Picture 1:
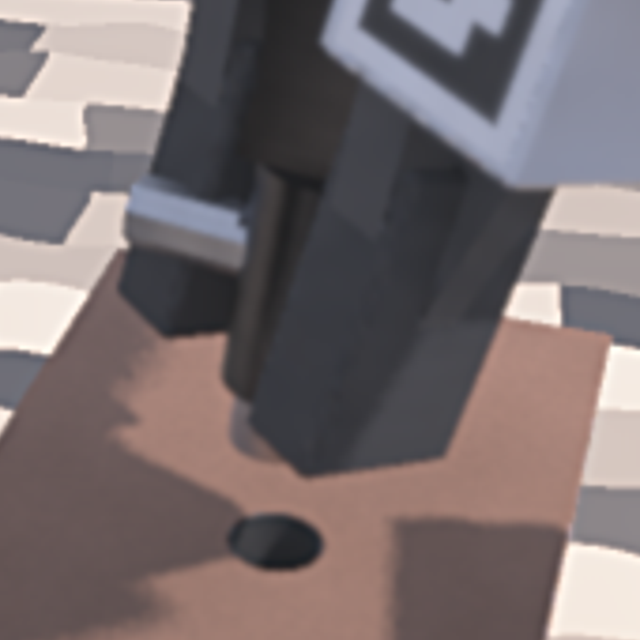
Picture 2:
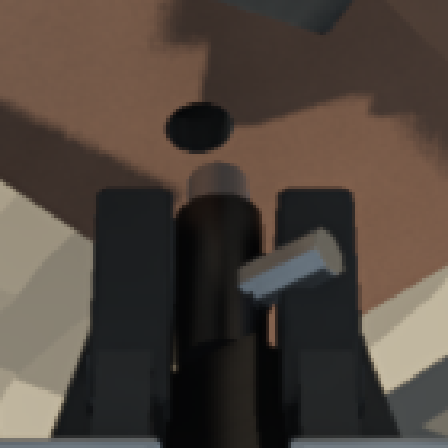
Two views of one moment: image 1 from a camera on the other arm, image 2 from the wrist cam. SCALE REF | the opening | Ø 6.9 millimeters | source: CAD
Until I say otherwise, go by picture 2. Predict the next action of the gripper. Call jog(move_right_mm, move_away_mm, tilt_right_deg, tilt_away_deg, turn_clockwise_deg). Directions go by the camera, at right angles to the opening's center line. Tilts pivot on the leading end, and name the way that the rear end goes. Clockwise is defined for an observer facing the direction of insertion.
jog(-1.4, 0.3, 3, -5, 0)
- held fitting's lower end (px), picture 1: (268, 440)
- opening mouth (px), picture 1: (275, 541)
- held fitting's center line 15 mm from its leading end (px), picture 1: (306, 253)
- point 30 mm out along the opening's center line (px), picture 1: (309, 169)
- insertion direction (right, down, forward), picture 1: [-0.01, 0.79, 0.62]
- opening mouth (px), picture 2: (199, 128)
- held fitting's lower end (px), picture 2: (217, 181)
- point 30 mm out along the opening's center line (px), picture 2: (217, 356)
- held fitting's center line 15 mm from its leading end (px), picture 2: (221, 305)
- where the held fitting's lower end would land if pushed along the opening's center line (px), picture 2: (212, 125)
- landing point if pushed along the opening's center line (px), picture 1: (261, 532)

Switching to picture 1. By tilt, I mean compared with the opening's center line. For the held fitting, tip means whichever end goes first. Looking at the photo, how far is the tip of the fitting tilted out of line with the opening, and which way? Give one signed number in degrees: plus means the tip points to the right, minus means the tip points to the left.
-5.5°
